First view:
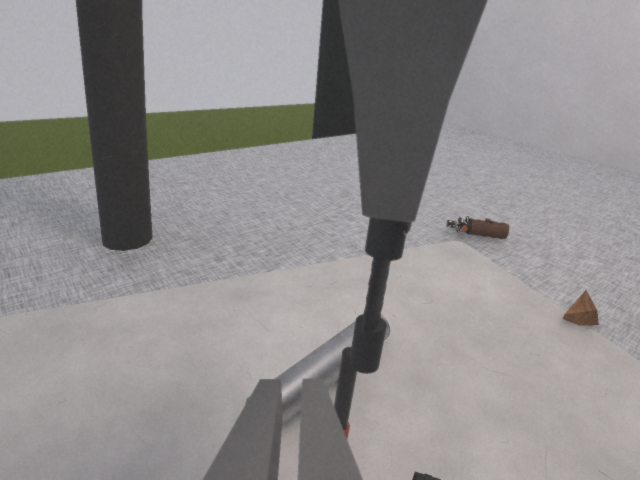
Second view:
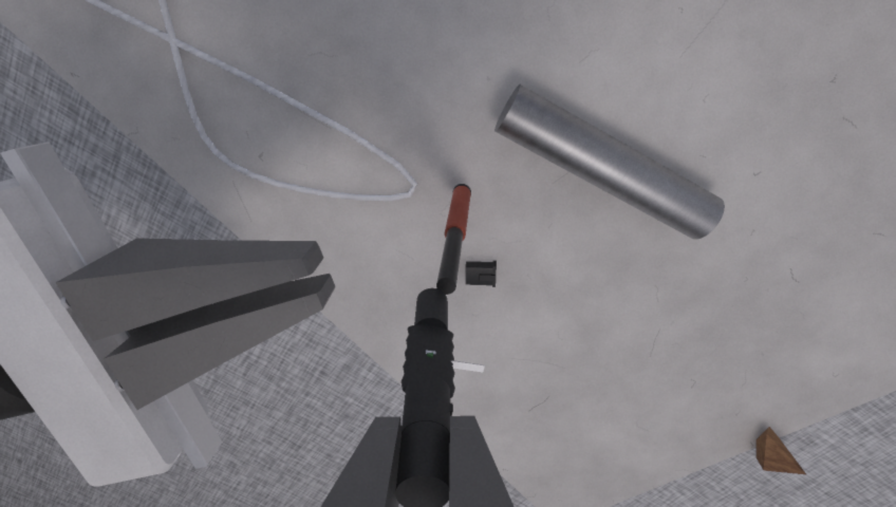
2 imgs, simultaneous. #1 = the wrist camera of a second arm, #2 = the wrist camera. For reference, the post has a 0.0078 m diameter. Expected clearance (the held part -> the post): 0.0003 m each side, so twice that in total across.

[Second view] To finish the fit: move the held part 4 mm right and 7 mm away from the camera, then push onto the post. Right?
Not yet. That move goes the wrong way. Tilt the held part's back end 5.0° left, pivoting on its leading end. Move the held part 4 mm right and 7 mm toward the camera. Then push it straight on.
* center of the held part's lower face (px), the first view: [364, 363]
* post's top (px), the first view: [351, 353]
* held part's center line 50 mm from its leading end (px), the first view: [383, 252]
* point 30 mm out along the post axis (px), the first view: [360, 295]
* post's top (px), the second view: [446, 286]
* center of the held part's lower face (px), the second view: [432, 300]
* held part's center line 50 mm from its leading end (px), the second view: [427, 392]
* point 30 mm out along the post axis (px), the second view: [438, 334]
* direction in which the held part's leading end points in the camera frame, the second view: [-0.02, -0.46, 0.89]
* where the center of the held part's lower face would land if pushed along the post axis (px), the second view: [432, 299]
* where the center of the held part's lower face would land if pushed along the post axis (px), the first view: [363, 366]

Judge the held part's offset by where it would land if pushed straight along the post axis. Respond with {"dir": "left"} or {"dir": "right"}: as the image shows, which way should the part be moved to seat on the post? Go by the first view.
{"dir": "left"}

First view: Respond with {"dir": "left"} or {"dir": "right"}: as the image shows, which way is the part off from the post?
{"dir": "right"}
